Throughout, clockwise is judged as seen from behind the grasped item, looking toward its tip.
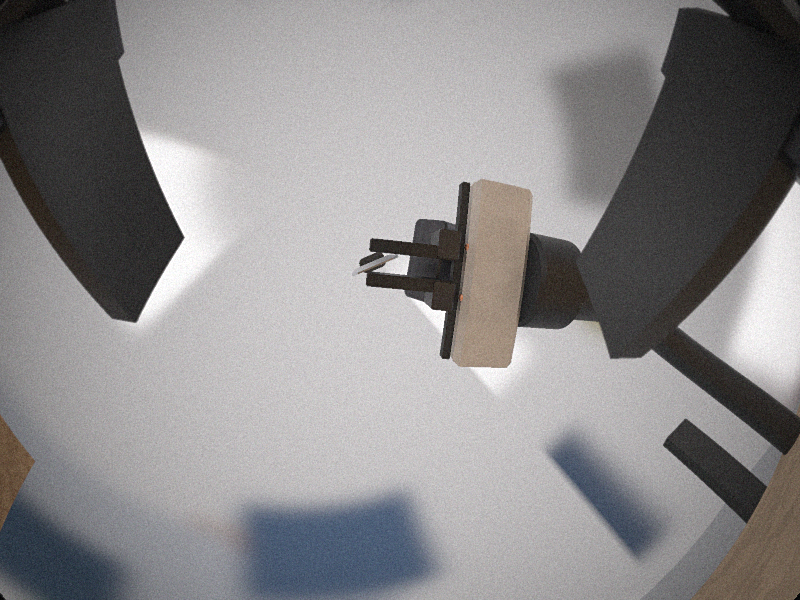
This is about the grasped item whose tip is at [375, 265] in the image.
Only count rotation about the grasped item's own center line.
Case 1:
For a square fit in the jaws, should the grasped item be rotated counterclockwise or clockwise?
counterclockwise
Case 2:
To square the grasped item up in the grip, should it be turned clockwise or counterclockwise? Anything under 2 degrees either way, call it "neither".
counterclockwise
